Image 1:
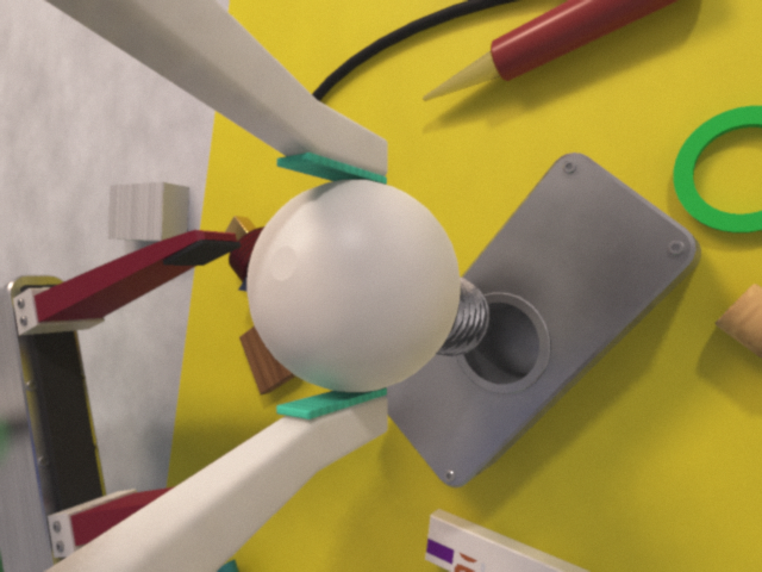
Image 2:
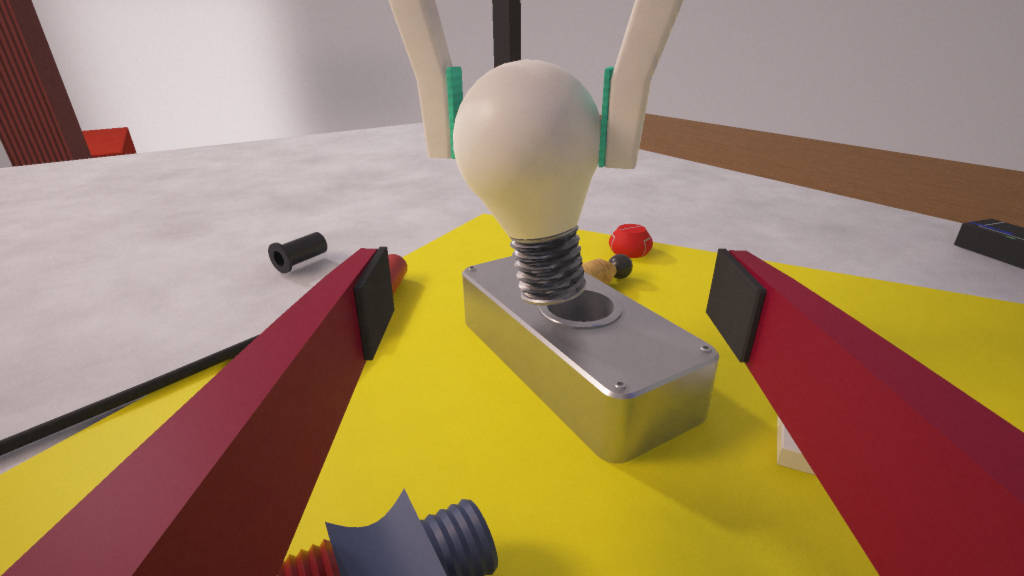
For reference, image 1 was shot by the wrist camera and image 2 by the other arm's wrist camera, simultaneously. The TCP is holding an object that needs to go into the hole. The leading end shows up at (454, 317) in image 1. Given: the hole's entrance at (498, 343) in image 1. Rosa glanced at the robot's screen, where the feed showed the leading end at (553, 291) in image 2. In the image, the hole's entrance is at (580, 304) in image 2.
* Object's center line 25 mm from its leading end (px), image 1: (417, 306)
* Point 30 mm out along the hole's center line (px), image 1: (459, 352)
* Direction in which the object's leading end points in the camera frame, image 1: [0.54, 0.18, 0.82]
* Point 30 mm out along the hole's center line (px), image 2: (583, 235)
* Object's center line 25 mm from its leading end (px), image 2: (542, 229)
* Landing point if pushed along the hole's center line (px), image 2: (552, 315)
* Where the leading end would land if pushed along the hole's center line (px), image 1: (467, 316)

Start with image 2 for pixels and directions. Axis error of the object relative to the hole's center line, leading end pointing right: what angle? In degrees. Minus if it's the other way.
10

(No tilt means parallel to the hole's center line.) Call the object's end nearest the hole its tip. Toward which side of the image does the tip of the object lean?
Right

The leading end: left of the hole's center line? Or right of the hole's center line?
Left

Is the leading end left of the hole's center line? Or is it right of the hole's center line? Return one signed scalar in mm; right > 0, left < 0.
-10.6

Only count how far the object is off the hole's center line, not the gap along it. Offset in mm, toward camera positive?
9.5 mm

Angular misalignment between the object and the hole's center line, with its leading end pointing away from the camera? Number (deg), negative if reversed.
-3

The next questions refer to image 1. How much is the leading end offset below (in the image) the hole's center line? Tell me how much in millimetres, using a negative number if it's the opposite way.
-10.7
